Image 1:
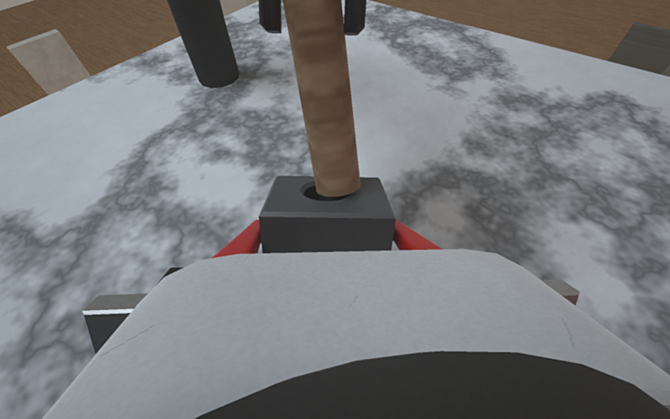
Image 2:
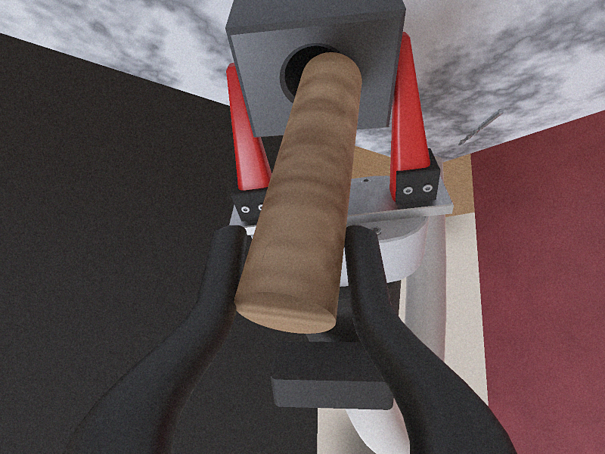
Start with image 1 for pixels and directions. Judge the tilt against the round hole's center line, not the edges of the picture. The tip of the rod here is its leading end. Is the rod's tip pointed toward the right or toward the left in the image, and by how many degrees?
Toward the right, 9°
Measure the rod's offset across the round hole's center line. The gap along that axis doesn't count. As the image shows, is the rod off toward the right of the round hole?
Yes
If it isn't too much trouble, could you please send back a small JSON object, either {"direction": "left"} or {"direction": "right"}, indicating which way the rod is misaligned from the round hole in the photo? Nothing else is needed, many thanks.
{"direction": "right"}
